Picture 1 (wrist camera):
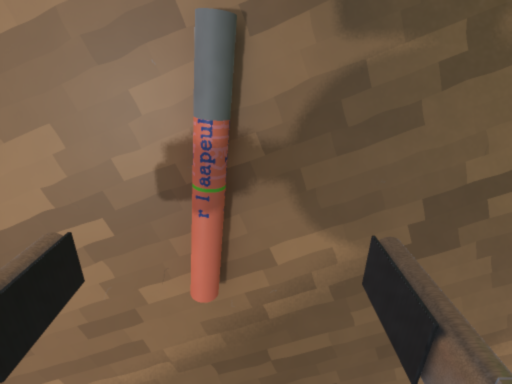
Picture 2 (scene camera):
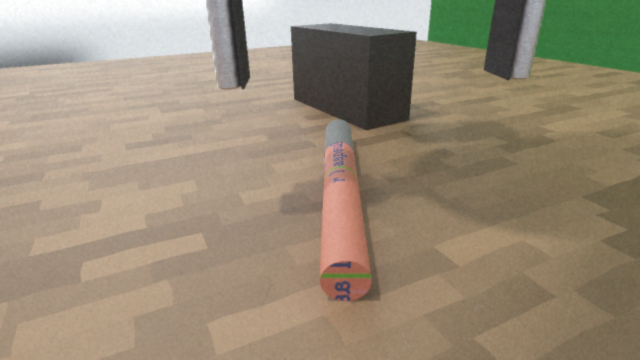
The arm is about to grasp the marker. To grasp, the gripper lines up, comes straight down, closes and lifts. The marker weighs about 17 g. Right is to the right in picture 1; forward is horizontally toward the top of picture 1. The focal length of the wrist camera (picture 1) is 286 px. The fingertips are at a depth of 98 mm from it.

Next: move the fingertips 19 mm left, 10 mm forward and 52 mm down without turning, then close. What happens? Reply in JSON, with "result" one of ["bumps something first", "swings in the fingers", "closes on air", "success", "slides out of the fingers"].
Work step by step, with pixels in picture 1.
Open fingertips: [95, 176] and [294, 179]
Their height above the table: 5 mm
Way in: clear.
The fingers overlap it by 11 mm from their tips.
Width at the pads: 16 mm
Once gripped, the pads press on it head-on.
Weight: about 17 g
Center of mass: [209, 179], 1 mm horizontally from the middle of where it's gripped
The pads can hold that.
Answer: {"result": "success"}
